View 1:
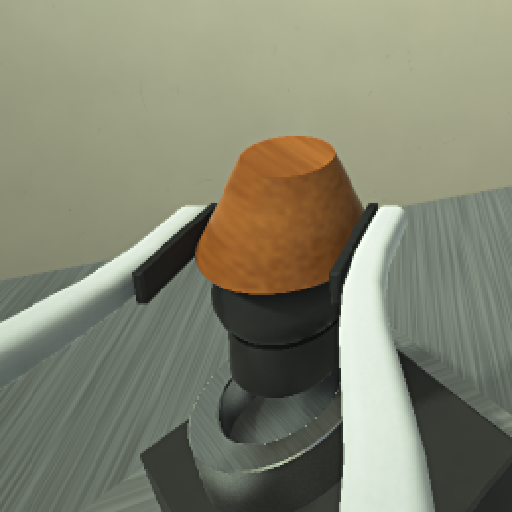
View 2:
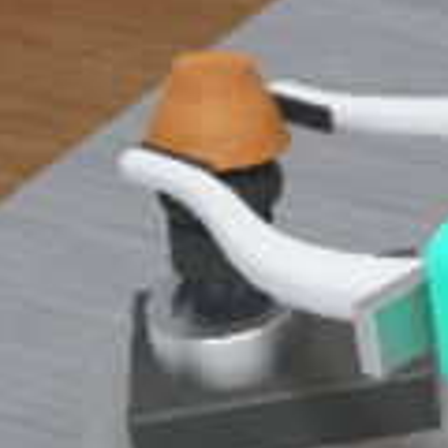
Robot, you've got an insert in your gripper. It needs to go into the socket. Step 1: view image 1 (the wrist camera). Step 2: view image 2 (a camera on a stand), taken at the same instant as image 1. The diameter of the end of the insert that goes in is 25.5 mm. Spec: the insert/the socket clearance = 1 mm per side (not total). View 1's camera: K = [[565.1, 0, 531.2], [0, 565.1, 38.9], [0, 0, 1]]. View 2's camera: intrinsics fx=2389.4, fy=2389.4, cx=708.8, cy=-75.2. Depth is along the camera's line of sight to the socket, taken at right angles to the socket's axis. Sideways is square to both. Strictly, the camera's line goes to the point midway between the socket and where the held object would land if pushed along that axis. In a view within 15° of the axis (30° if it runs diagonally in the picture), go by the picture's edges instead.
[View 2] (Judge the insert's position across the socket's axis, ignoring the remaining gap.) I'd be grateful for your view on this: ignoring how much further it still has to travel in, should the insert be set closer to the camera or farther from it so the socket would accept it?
closer
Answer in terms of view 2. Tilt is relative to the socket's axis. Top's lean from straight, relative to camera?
7° away from the camera.
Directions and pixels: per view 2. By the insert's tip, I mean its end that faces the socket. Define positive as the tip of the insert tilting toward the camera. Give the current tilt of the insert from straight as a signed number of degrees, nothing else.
7
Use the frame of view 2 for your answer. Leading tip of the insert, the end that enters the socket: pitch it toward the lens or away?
Away
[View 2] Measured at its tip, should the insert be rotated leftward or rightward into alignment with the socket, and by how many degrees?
Rightward, 7°
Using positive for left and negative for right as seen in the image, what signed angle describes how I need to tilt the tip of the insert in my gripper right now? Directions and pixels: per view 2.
-7°
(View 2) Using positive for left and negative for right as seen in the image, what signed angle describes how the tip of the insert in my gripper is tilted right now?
7°
